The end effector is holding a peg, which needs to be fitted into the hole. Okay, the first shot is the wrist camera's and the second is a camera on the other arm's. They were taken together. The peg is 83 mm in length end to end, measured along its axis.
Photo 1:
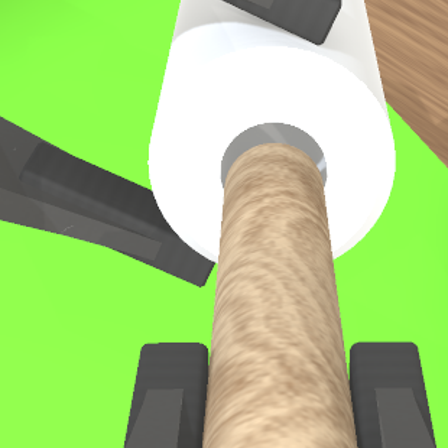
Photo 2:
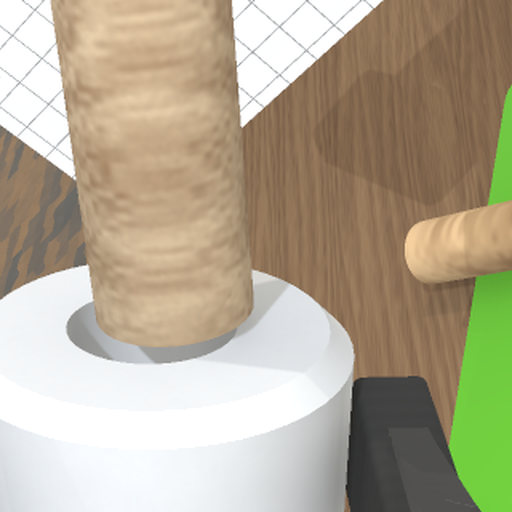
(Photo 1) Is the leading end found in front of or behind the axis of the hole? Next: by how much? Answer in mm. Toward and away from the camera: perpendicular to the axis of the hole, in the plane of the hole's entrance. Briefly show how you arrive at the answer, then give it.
Photo 1: leading end at (273, 190), hole at (273, 172)
Photo 2: leading end at (174, 308), hole at (151, 325)
Let g be the gap along the axis, d the offset away from photo 1's camera, and s the offset to the right in photo 1
s ≈ 0.0 mm
In photo 1 it looks 2.5 mm out along the axis: 0.41 g + 0.91 d = 2.5
In photo 2 it looks 1.4 mm out along the axis: 0.9 g + 0.18 d + 0.39 s = 1.4
Solving: g = 1.1 mm, d = 2.2 mm
=> 2.2 mm behind
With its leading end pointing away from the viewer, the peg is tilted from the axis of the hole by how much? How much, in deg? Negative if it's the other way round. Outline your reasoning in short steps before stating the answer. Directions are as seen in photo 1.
Leading end at (273, 190)
50 mm back along its center line: (277, 353)
If it were straight, that would be at (274, 391)
The difference has a component of 37.1 px toward the viewer
At about 7.88 px/mm, that's 37.1 / 7.88 = 4.7 mm
Its back end leans asin(4.7 / 50) = 5° that way, so its leading end points away from the viewer
=> 5
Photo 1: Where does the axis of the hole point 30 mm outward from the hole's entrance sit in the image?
(273, 276)
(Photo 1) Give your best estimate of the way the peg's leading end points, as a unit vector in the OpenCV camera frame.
[0.01, -0.46, 0.89]
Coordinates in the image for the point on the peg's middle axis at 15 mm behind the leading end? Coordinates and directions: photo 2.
(156, 146)
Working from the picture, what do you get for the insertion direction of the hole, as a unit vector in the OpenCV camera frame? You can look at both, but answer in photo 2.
[0.02, 0.86, 0.51]
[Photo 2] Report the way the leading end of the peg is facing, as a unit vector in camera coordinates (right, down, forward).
[0.11, 0.84, 0.53]
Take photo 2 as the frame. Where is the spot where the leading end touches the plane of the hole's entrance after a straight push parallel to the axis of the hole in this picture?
(174, 319)
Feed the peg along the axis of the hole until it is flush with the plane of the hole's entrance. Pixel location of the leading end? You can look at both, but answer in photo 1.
(273, 187)
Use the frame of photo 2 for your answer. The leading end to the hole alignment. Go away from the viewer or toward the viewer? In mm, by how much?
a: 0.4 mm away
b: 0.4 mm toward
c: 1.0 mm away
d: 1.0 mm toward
d
